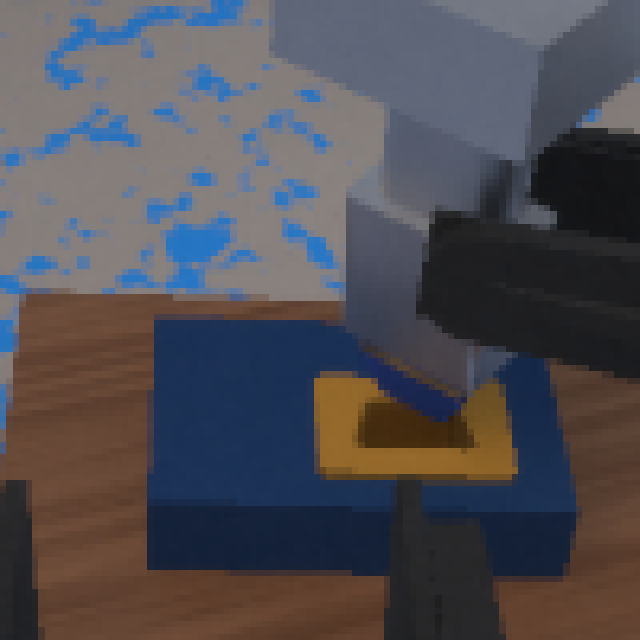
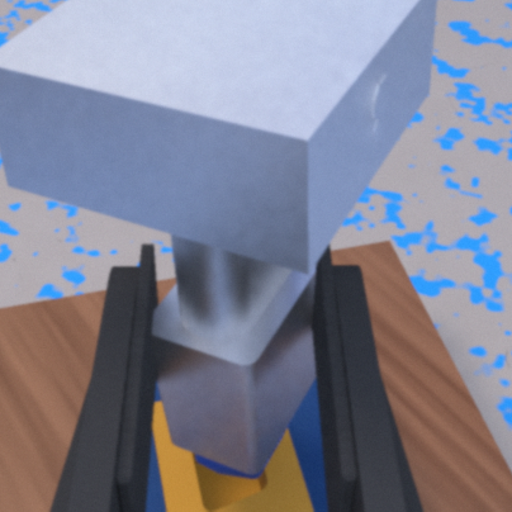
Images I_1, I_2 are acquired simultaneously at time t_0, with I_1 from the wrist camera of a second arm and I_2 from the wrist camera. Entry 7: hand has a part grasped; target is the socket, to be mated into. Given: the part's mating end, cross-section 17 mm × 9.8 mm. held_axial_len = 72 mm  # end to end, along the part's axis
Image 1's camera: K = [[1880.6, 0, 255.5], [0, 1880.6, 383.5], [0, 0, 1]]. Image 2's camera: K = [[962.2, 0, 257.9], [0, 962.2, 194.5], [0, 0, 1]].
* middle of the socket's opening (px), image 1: (413, 424)
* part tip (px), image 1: (422, 395)
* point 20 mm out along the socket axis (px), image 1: (429, 314)
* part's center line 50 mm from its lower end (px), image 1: (466, 97)
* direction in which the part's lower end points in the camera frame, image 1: [-0.05, 0.76, 0.65]
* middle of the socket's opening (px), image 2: (227, 458)
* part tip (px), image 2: (250, 450)
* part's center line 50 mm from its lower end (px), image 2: (233, 183)
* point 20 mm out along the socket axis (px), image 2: (219, 368)
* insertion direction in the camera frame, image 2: [0.04, 0.80, 0.60]
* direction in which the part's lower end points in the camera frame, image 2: [0.04, 0.80, 0.60]
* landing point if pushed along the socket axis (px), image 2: (251, 461)
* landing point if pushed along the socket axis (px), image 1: (420, 408)
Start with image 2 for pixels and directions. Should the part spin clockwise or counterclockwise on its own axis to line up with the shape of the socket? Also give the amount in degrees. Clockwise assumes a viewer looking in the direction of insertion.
counterclockwise, 39°
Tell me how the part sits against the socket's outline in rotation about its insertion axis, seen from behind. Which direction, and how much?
Clockwise, 39 degrees
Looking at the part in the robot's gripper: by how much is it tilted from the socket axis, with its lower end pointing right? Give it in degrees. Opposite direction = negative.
0
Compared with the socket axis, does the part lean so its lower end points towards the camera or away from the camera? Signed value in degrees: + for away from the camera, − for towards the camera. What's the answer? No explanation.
0
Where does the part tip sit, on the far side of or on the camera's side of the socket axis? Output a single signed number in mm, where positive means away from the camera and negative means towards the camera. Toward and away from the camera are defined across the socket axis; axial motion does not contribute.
-0.8
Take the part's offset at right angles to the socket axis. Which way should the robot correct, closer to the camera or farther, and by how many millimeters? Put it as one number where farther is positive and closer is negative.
+0.8 mm
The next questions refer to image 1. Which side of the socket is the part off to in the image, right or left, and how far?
Right, 0.7 mm
